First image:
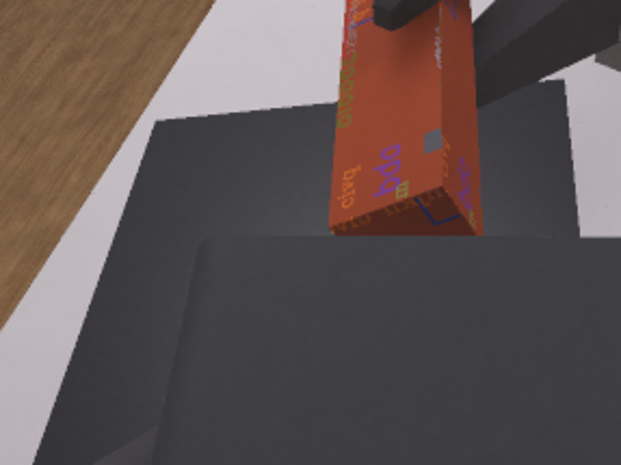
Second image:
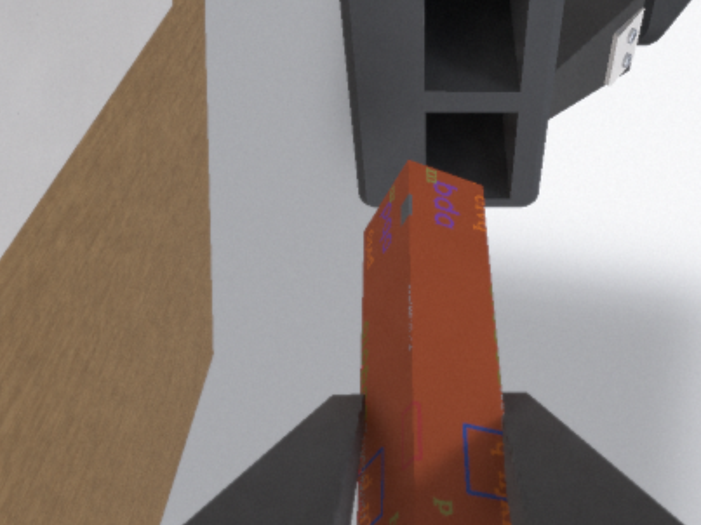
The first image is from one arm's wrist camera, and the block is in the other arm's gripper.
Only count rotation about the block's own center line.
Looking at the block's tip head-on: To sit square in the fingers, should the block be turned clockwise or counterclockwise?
clockwise
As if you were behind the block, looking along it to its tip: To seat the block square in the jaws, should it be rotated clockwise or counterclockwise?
counterclockwise
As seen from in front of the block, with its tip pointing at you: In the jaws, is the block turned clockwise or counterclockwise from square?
counterclockwise
